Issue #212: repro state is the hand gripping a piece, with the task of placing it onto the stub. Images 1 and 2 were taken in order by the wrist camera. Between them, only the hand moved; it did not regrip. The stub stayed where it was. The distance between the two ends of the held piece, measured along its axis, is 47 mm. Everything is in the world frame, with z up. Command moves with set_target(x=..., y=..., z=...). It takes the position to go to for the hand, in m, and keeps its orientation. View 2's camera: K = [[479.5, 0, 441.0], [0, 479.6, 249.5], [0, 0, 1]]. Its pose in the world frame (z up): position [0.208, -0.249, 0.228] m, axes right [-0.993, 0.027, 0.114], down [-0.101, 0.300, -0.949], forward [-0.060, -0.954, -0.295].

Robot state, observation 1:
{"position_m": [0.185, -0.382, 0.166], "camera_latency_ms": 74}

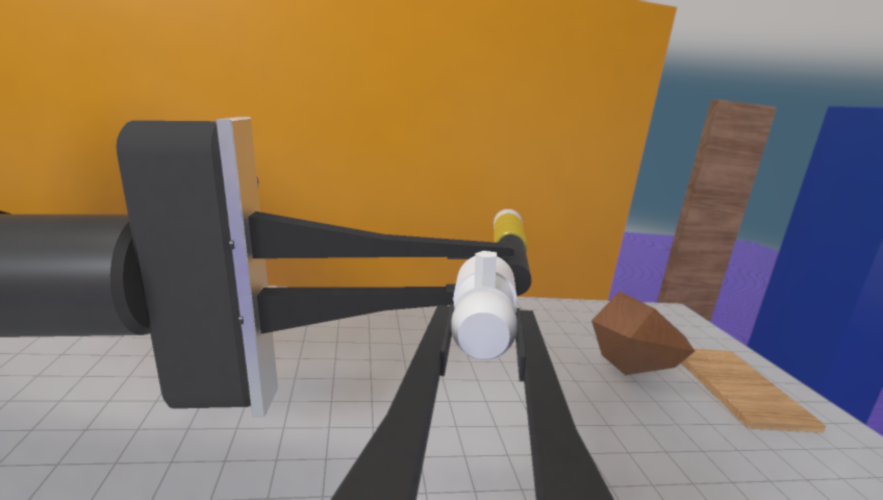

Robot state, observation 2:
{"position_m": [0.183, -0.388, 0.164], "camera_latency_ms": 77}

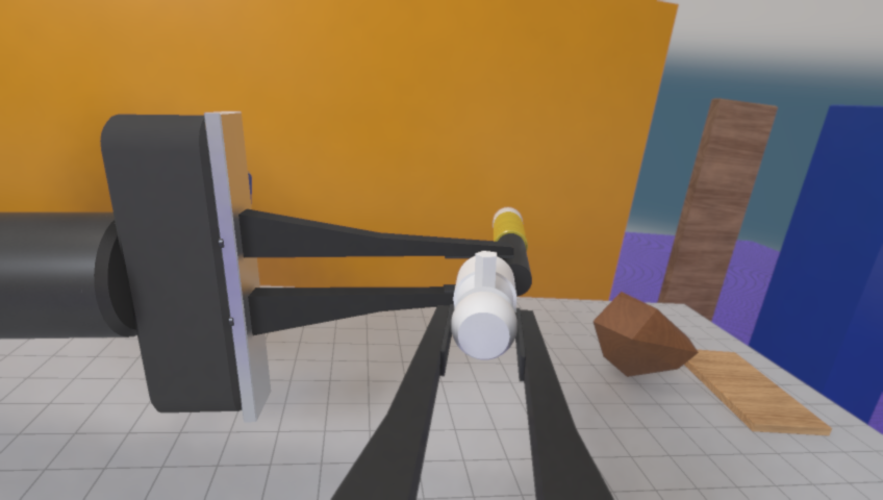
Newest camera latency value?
77 ms
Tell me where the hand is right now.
[0.183, -0.388, 0.164]
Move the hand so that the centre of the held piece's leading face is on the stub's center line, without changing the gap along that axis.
set_target(x=0.170, y=-0.386, z=0.159)
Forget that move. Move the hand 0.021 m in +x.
set_target(x=0.204, y=-0.388, z=0.164)
